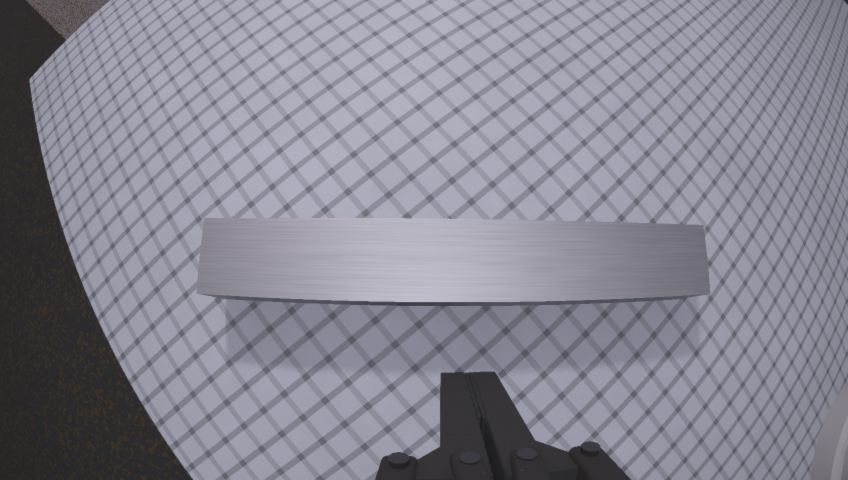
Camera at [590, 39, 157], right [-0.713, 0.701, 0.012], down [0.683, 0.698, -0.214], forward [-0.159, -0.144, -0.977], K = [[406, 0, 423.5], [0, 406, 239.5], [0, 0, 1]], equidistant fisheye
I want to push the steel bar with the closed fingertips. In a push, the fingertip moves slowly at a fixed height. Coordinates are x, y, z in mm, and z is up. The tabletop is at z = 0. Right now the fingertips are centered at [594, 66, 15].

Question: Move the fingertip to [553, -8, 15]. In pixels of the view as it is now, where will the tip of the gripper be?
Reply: [403, 167]

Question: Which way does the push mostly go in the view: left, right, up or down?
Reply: up

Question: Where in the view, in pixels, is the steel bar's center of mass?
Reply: [467, 265]

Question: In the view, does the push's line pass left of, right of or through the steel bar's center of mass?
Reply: Left of it

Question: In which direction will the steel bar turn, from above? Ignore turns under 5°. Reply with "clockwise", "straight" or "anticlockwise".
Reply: clockwise

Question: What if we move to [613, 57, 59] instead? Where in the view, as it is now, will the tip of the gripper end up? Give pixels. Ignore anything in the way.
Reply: [406, 446]
